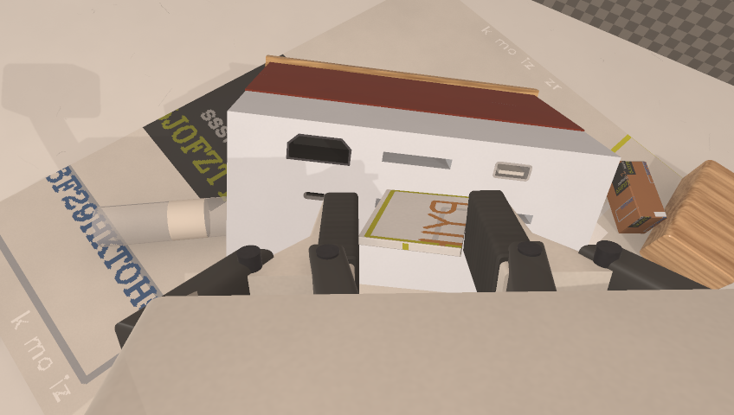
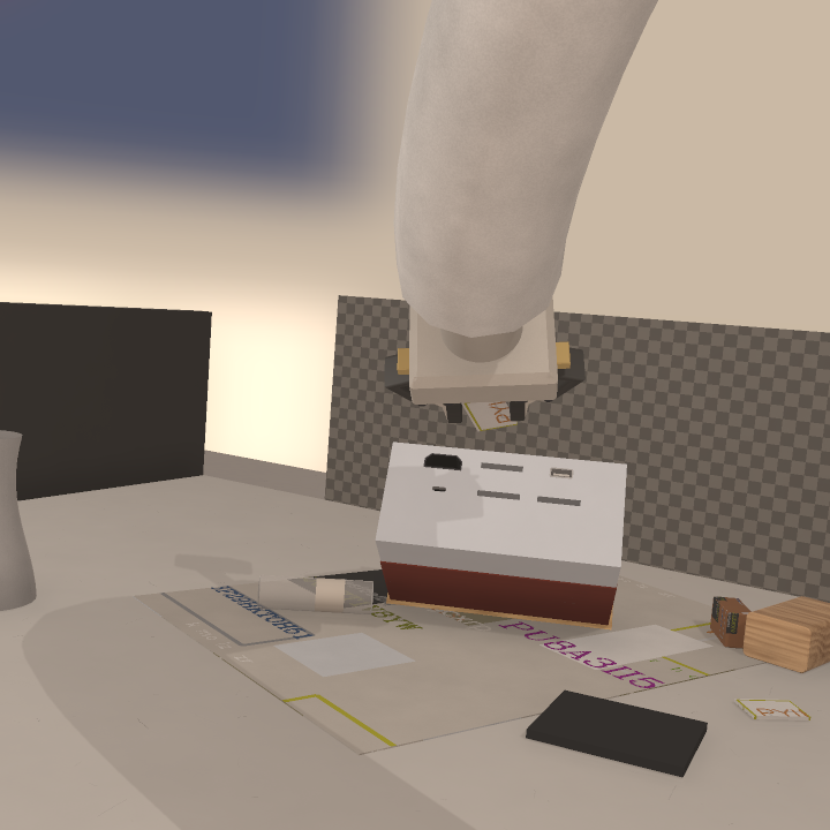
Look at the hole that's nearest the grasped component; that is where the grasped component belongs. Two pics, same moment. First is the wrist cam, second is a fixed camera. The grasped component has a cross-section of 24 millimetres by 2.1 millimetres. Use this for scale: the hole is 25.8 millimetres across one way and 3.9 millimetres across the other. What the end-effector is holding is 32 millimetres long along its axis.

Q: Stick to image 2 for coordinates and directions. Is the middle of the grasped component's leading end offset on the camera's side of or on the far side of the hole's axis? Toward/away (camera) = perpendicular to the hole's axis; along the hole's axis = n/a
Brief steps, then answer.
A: Image 2: leading end at (497, 426), hole at (501, 467)
Image 1: leading end at (427, 196), hole at (417, 160)
Let g be the gap along the axis, d the offset away from image 2's camera, and s the offset to the right in image 2
s ≈ -2.1 mm
In image 2 it looks 23.6 mm out along the axis: 0.46 g + 0.89 d = 23.6
In image 1 it looks 10.7 mm out along the axis: 0.37 g - 0.87 d + 0.32 s = 10.7
Solving: g = 42.0 mm, d = 4.8 mm
Final answer: far side
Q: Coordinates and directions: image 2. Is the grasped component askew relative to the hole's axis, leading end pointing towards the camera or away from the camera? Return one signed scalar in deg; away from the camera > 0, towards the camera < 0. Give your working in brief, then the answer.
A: Leading end at (497, 426)
20 mm back along its center line: (487, 409)
If it were straight, that would be at (497, 409)
The difference has a component of 1.2 px away from the camera
At about 1.52 px/mm, that's 1.2 / 1.52 = 0.8 mm
Its tail end leans asin(0.8 / 20) = 2° that way, so its leading end points towards the camera
Final answer: -2
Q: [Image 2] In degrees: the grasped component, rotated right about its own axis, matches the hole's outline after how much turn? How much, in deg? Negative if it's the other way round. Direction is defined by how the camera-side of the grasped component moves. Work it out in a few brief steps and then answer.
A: Across its leading end, its midline runs from (478, 430) to (517, 423)
Matched to the hole, that would run from (478, 427) to (517, 425)
So it's rolled about 8° right
Final answer: -8
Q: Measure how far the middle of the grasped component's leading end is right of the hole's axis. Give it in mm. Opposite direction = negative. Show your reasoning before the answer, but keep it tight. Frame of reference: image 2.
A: Leading end at (497, 426), hole at (501, 467)
Gap along the axis ≈ 42.0 mm
Pushed straight in, it lands at (498, 460)
Its miss has a component of 3.4 px left
Scale that way ≈ 1.63 px/mm
Offset = 3.4 / 1.63 = 2.1 mm
Final answer: -2.1
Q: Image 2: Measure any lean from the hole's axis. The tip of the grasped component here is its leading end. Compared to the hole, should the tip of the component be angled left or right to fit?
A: Left.
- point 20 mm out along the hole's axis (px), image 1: (424, 181)
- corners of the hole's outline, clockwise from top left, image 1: (383, 151), (452, 159), (450, 169), (381, 161)
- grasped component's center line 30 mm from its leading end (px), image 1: (409, 242)
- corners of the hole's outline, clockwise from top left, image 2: (481, 462), (523, 466), (522, 472), (480, 468)
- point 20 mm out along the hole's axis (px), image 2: (501, 451)
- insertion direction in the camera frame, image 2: [0.09, 0.50, 0.86]
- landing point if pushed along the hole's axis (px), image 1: (412, 148)
